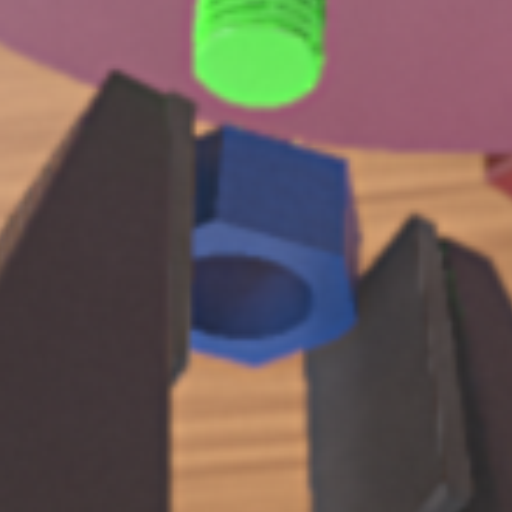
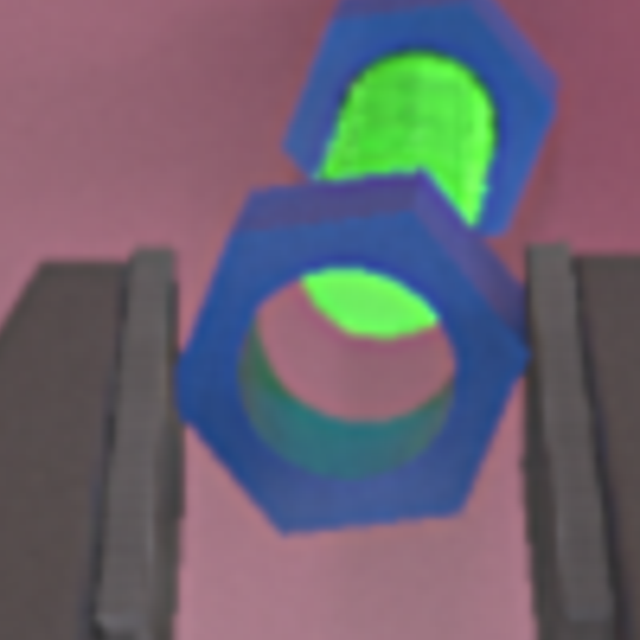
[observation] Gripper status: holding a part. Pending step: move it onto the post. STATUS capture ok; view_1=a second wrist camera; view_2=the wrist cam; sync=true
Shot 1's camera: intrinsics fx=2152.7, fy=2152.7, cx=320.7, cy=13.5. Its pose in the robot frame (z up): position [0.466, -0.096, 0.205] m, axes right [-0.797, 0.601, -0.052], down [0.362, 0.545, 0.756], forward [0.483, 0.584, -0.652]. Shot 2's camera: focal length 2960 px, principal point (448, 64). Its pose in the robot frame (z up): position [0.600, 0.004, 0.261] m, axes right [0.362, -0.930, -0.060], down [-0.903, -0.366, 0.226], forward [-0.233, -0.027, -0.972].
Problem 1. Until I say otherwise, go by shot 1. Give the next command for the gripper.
It's lined up and straight, so slide it straight on.
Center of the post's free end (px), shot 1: (257, 67)
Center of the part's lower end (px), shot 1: (244, 198)
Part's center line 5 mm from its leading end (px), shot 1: (240, 256)
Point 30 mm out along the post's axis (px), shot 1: (224, 415)
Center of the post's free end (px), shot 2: (381, 255)
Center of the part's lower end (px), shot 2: (362, 322)
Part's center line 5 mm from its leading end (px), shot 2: (352, 353)
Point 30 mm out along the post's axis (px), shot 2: (328, 442)
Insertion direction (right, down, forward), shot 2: [0.06, -0.23, 0.97]
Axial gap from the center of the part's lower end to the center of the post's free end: 12.2 mm
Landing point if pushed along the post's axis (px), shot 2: (381, 255)
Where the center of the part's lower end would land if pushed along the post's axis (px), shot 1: (257, 68)
